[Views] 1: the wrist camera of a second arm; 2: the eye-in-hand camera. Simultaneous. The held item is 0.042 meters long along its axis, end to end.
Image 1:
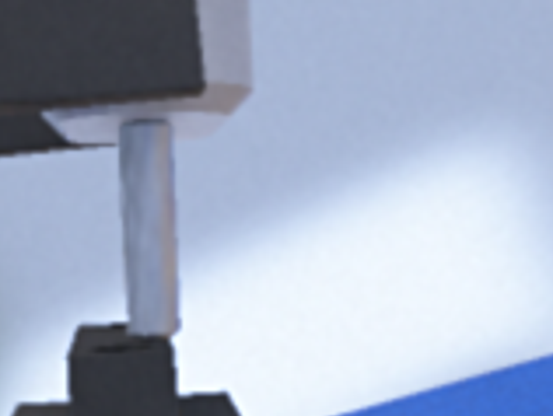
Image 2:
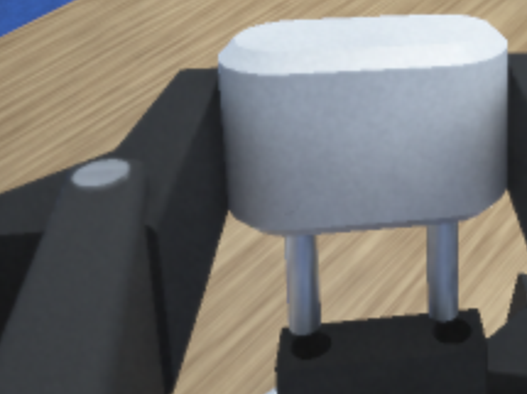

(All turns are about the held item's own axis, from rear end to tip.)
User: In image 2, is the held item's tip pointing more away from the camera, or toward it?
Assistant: Away
